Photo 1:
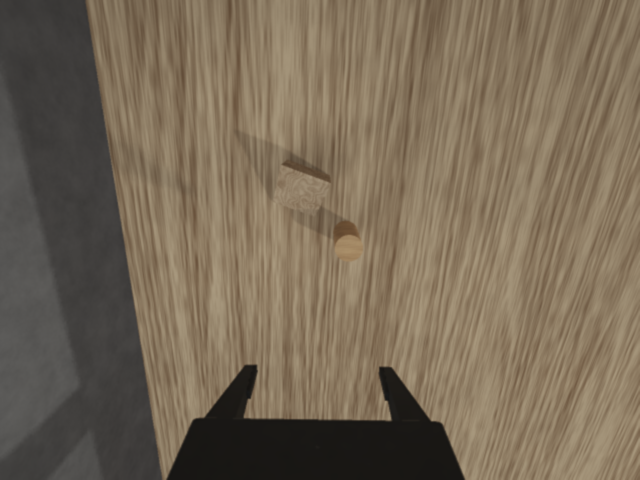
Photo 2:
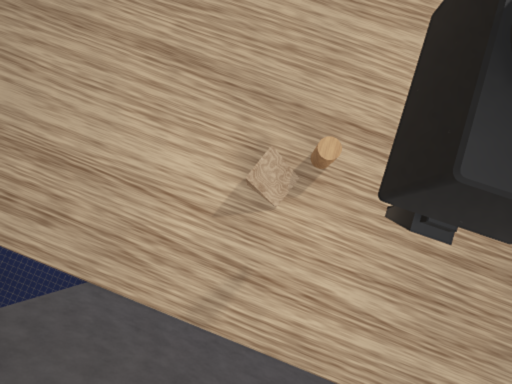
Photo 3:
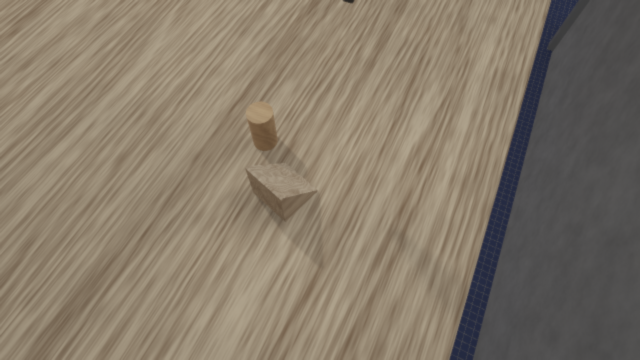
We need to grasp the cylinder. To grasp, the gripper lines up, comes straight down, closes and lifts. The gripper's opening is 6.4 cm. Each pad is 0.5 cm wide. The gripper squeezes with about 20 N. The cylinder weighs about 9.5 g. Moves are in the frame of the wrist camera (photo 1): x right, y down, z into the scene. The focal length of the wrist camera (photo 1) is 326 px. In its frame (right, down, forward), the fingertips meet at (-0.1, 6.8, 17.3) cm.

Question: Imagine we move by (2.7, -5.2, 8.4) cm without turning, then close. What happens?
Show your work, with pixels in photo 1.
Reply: Open fingertips: (312, 260) and (394, 261)
Their height above the table: 4.4 cm
Way in: clear.
Between the pads: nothing. They close 0.2 cm short of it.
Answer: The fingers miss it, and close on air.
